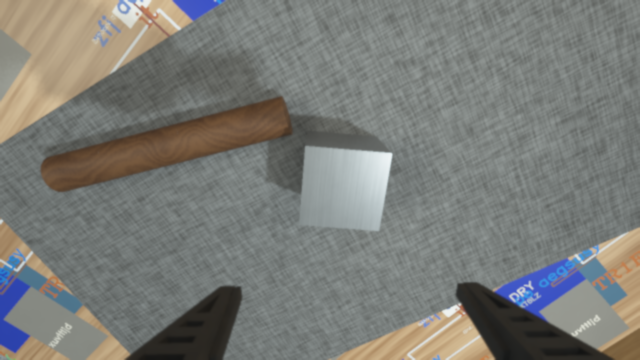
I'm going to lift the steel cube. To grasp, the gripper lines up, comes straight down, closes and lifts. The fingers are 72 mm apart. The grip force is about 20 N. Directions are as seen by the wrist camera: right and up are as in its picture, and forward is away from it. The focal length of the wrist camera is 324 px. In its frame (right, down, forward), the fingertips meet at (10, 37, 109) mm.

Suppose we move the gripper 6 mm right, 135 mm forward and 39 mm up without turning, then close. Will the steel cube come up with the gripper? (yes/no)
yes

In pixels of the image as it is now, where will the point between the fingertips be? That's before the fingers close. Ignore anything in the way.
(341, 177)
